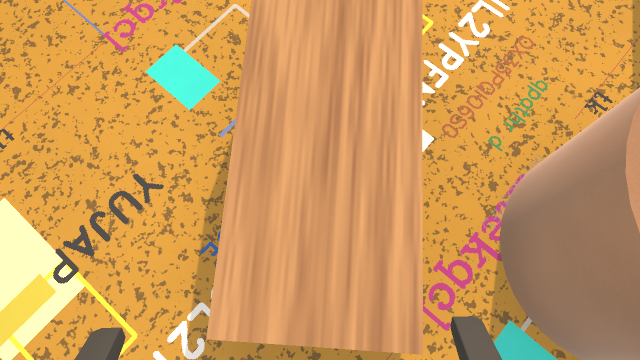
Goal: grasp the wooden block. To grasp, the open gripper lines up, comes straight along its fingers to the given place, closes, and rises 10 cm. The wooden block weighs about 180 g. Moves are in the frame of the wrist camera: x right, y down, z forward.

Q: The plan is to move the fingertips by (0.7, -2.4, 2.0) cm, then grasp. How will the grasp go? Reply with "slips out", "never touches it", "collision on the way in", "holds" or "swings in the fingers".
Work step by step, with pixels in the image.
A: Open fingertips: (176, 233) and (457, 224)
Their height above the table: 4.4 cm
Way in: clear.
Between the pads: nothing. They close 0.5 cm to the side of it.
Answer: never touches it
